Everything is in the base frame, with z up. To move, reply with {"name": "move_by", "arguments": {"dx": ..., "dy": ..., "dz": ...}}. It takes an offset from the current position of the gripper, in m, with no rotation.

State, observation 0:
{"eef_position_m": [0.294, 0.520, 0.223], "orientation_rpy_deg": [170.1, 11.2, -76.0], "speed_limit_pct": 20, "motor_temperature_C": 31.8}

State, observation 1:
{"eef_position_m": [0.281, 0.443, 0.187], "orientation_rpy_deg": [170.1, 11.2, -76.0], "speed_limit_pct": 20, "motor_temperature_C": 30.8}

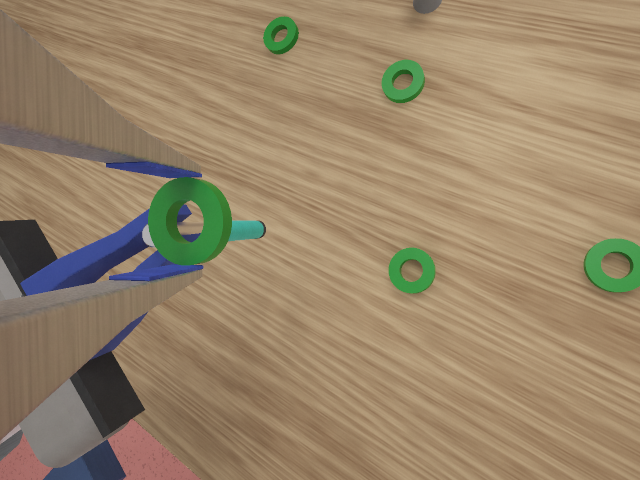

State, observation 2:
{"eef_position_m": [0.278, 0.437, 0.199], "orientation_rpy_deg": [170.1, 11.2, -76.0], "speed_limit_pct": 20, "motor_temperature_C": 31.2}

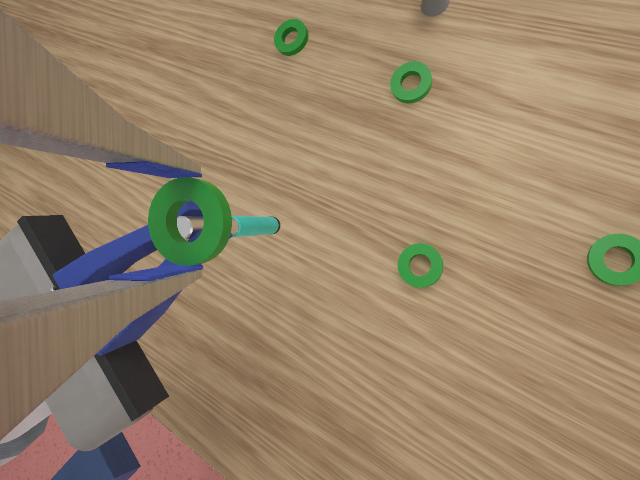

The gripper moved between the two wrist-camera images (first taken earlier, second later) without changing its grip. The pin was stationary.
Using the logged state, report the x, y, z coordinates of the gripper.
[0.278, 0.437, 0.199]
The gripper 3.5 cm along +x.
{"name": "move_by", "arguments": {"dx": 0.035, "dy": 0.000, "dz": 0.000}}
